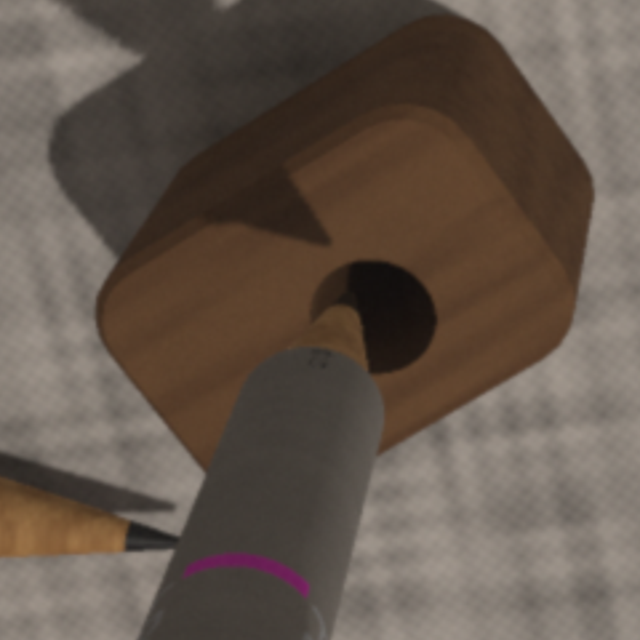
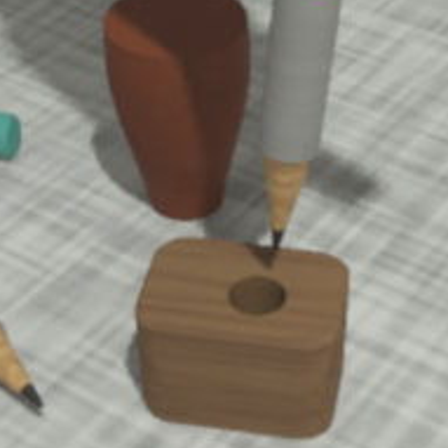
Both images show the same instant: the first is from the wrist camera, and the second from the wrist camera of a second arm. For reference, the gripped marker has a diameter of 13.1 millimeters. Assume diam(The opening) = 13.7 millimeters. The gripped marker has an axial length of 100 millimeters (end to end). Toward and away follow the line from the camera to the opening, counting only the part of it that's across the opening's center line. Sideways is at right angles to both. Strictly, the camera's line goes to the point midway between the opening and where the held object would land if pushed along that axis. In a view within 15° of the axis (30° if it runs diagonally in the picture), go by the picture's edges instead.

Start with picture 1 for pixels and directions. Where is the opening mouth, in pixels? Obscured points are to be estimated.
[373, 317]
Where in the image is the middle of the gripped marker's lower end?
[348, 297]
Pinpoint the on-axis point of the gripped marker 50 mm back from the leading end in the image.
[270, 537]
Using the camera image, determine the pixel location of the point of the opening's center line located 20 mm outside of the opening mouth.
[338, 409]
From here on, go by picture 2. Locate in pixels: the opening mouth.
[257, 295]
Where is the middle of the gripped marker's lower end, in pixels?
[275, 249]
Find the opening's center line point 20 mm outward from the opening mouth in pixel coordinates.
[256, 225]
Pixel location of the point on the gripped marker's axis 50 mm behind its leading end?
[301, 46]
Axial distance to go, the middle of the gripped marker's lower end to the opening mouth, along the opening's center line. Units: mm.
9.1 mm
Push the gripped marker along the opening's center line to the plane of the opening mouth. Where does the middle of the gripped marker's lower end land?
[275, 280]
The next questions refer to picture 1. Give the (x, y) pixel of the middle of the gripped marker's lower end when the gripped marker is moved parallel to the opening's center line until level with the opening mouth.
[364, 259]
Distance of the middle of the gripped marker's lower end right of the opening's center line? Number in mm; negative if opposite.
-3.1
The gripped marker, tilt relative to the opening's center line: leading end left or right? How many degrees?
left, 2°
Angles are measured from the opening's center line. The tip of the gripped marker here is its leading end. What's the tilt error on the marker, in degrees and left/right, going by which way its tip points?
2° left
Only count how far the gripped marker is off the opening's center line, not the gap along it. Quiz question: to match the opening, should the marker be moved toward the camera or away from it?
Away from it
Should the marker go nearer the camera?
No
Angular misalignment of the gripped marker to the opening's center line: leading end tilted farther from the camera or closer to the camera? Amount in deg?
farther, 5°
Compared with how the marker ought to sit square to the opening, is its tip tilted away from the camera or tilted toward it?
Away from the camera
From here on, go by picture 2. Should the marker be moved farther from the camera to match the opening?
No
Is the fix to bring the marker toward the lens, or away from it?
Toward the lens, 5.4 mm.
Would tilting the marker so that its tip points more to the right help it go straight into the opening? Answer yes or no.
yes
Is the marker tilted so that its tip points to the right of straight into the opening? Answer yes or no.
no
